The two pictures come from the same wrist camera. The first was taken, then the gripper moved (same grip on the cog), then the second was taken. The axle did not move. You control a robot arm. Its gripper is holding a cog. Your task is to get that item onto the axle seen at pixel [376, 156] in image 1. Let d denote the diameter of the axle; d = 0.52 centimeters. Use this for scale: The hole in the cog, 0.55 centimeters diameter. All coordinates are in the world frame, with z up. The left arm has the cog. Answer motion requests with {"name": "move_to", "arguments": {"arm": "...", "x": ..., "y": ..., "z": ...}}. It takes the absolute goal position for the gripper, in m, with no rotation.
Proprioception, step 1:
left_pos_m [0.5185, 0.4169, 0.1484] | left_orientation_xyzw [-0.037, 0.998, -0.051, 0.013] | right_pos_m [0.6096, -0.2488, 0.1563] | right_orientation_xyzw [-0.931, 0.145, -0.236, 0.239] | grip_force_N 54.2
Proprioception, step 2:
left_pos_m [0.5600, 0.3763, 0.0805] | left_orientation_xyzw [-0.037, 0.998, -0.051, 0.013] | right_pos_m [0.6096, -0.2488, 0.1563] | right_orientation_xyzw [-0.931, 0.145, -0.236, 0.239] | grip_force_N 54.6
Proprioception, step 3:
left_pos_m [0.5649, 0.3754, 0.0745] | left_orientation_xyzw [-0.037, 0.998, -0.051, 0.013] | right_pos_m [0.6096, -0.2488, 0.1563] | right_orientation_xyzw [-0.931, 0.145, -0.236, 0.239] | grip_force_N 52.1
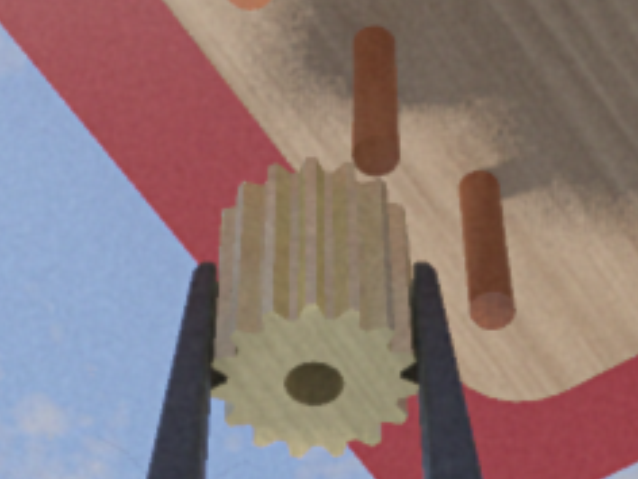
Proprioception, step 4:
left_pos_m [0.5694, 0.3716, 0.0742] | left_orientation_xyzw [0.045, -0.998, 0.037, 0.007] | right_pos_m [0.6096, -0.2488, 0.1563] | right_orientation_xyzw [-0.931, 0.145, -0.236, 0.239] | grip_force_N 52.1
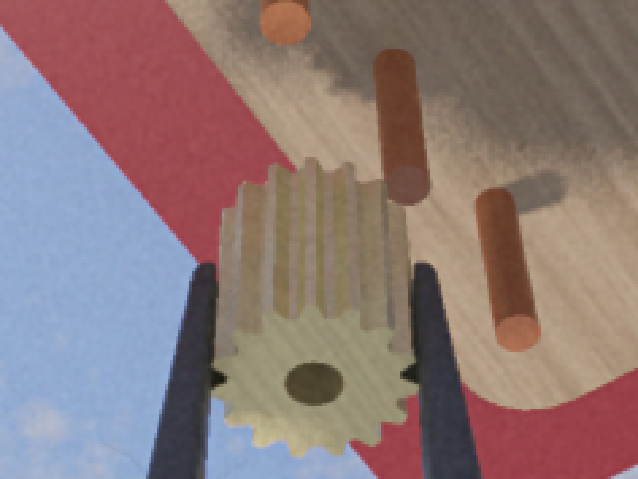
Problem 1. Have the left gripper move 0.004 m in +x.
{"name": "move_to", "arguments": {"arm": "left", "x": 0.5734, "y": 0.3716, "z": 0.0742}}
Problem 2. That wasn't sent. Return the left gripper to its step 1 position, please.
{"name": "move_to", "arguments": {"arm": "left", "x": 0.5185, "y": 0.4169, "z": 0.1484}}
